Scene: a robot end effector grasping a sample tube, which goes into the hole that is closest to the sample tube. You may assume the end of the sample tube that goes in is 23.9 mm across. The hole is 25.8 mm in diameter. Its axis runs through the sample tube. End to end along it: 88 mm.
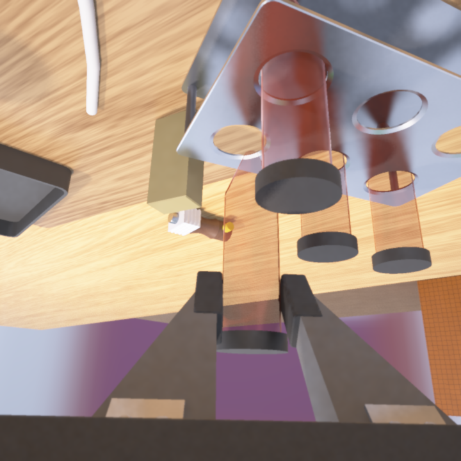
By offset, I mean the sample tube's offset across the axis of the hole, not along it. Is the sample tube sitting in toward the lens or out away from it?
in

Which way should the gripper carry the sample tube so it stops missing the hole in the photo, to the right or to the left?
It should carry it to the left.

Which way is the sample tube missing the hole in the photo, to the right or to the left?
It's missing it to the right.
